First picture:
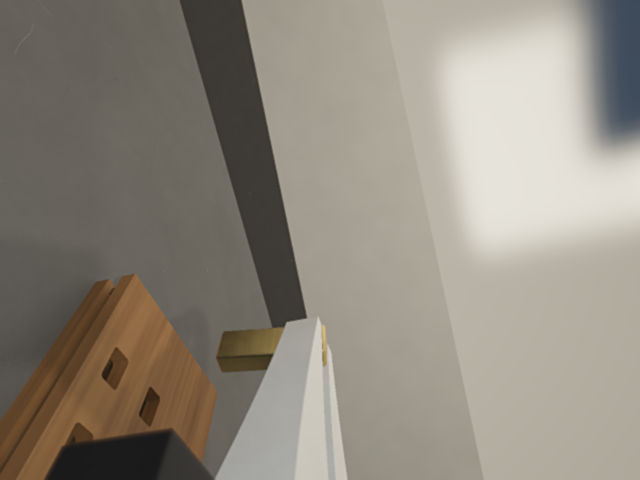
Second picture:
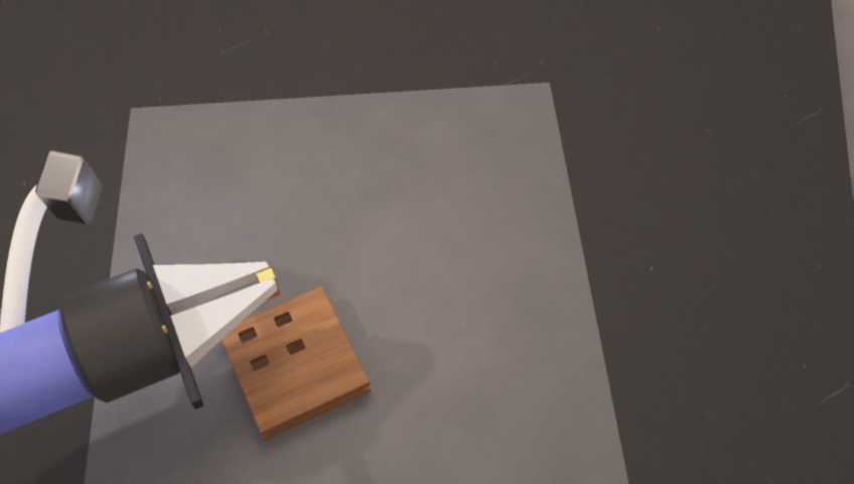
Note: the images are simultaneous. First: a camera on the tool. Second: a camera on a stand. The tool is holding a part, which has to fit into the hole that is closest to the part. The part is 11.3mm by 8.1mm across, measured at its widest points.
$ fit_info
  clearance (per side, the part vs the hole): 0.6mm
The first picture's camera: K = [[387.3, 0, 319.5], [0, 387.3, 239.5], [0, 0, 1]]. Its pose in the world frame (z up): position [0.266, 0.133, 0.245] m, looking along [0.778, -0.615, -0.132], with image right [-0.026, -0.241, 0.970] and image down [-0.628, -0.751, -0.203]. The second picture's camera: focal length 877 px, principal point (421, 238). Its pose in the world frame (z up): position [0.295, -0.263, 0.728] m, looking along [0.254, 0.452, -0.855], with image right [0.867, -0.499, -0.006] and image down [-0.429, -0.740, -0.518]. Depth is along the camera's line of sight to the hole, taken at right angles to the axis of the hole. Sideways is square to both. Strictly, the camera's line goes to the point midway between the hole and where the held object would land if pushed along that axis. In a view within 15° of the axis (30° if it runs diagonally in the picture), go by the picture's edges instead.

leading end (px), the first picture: (221, 351)
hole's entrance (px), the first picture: (115, 368)
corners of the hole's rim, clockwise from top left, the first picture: (116, 345), (129, 361), (115, 391), (100, 375)
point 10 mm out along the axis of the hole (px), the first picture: (141, 363)
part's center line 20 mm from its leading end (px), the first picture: (282, 347)
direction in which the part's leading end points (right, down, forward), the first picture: [-1.00, 0.08, 0.05]
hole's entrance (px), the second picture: (283, 319)
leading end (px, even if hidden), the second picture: (271, 293)
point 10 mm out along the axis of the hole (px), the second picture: (281, 313)
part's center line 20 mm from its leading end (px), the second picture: (267, 283)
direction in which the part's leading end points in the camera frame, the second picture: [-0.05, 0.39, 0.92]
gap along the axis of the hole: 40.4 mm
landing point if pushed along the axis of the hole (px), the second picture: (279, 318)
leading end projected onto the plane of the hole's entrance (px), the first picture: (110, 371)
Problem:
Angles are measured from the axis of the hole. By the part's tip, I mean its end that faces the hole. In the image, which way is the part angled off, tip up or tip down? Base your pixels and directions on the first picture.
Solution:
Tip up
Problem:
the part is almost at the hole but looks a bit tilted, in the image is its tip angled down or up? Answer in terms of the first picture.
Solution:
its tip is angled up.
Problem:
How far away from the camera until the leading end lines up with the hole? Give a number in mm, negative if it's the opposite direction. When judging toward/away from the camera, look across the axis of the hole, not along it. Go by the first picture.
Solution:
2.6
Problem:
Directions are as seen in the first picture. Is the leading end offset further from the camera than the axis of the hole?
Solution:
no
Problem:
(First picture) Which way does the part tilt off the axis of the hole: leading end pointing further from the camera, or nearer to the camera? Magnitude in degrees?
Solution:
6° nearer
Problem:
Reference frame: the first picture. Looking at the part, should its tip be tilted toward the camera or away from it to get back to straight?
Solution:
away
